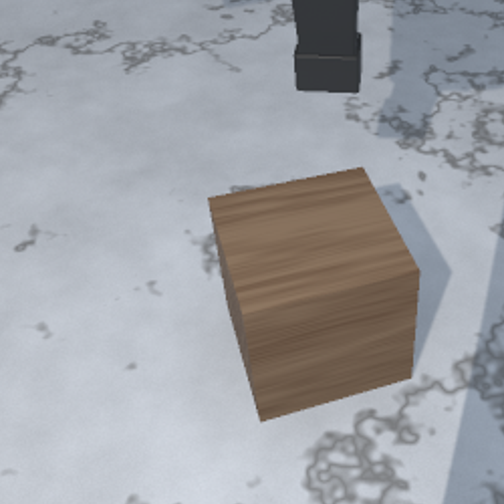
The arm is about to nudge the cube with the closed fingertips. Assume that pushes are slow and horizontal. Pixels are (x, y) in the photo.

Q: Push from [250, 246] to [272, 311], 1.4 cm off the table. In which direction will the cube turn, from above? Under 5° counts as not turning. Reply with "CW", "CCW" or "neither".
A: CCW
